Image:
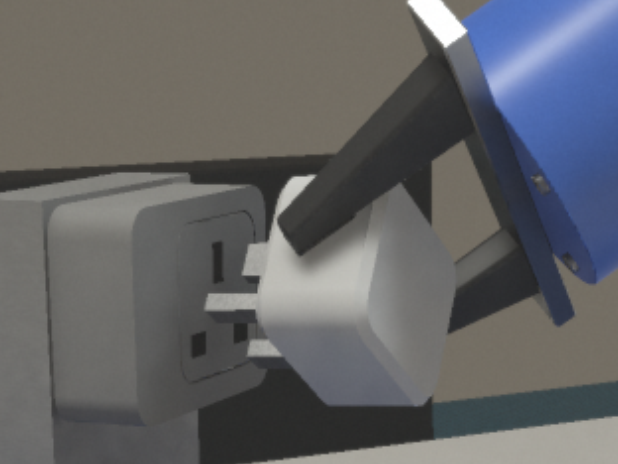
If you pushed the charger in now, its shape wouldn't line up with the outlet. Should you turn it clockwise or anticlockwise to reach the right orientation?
Turn it anticlockwise.
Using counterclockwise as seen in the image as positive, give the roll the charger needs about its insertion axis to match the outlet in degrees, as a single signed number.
35
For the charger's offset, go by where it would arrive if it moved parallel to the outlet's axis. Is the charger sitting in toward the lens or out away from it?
in
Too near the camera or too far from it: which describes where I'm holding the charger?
Too near the camera.
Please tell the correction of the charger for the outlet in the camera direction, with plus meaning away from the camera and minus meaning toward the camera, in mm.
+5.9 mm
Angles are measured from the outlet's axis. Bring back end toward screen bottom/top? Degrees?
Toward screen bottom, 3°
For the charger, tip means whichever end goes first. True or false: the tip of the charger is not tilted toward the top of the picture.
True
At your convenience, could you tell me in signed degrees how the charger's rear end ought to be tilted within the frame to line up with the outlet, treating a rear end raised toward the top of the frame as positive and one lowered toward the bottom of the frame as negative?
-3°
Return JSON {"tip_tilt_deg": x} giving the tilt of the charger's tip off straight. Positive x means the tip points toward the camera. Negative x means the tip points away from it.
{"tip_tilt_deg": -3}
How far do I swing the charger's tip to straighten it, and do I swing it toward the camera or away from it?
3°, toward the camera
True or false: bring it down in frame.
True
